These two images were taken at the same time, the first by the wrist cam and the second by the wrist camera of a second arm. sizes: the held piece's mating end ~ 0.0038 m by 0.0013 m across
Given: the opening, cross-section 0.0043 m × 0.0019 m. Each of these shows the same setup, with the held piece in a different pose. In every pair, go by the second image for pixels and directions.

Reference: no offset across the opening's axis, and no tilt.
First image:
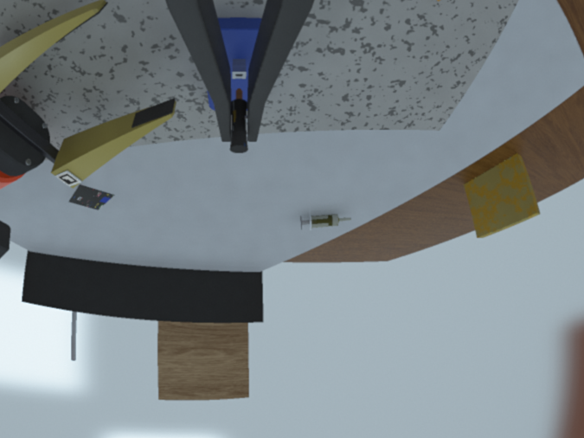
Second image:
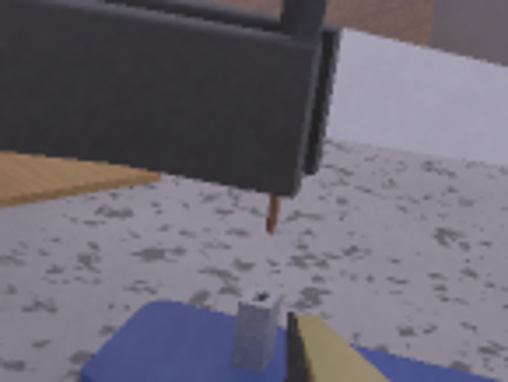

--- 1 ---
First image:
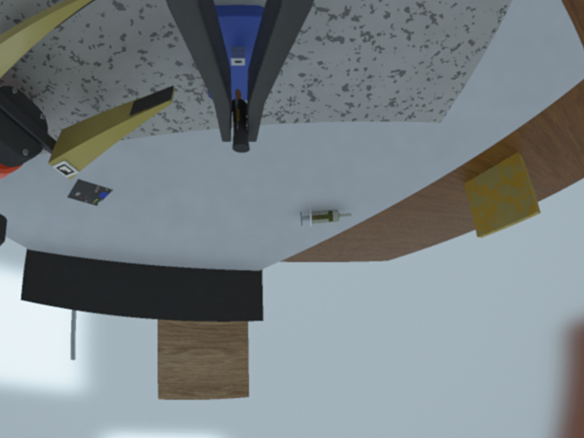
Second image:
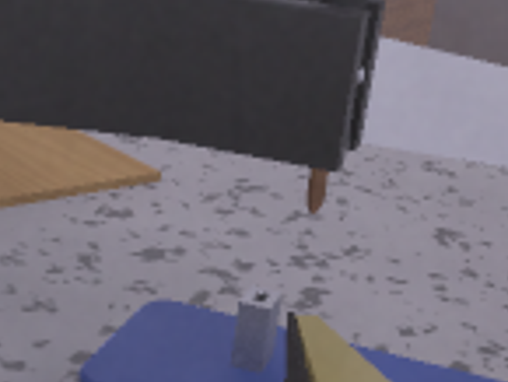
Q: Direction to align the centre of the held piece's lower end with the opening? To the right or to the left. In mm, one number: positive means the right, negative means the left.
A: -6

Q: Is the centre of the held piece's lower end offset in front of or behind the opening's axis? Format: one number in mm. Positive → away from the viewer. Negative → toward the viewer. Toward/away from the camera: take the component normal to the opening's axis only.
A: -1
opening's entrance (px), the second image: (261, 296)
